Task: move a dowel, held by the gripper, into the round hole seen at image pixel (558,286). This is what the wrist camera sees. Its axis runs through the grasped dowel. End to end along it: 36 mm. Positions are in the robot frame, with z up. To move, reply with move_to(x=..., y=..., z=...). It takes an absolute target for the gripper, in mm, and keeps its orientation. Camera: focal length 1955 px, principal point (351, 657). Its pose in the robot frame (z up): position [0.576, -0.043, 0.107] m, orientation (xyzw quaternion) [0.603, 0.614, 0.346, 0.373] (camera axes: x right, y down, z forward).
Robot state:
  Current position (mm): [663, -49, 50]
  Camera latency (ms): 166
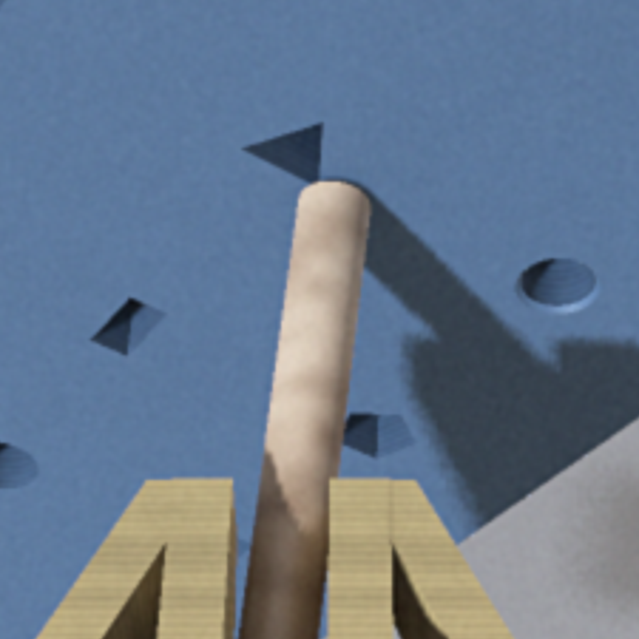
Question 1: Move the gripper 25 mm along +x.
move_to(x=688, y=-49, z=50)
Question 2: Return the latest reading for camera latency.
166 ms
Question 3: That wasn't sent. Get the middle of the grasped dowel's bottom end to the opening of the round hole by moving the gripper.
move_to(x=670, y=-35, z=50)
